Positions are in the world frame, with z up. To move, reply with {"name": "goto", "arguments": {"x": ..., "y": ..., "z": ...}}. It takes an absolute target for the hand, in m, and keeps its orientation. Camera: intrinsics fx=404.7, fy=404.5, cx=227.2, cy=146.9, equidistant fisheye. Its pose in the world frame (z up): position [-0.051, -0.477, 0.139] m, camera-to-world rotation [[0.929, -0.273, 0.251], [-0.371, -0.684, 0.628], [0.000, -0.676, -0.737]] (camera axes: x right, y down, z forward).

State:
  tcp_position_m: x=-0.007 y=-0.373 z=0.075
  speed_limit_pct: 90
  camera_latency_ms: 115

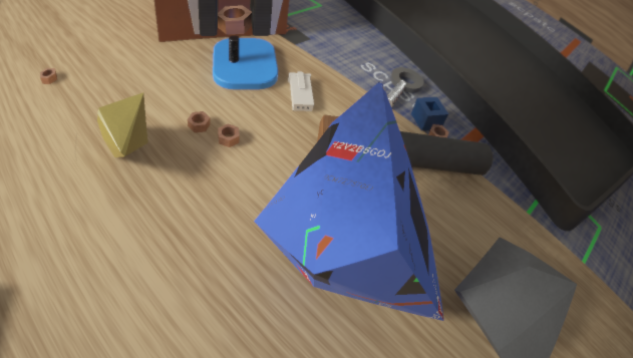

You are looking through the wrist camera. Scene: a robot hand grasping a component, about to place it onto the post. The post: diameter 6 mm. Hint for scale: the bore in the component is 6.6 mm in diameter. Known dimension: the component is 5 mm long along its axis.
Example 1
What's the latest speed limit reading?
90%

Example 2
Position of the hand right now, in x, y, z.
x=-0.007 y=-0.373 z=0.075

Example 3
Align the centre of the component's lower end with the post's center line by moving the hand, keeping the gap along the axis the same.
{"name": "goto", "arguments": {"x": 0.023, "y": -0.301, "z": 0.075}}

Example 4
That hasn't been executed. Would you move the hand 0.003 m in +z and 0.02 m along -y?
{"name": "goto", "arguments": {"x": -0.007, "y": -0.393, "z": 0.078}}
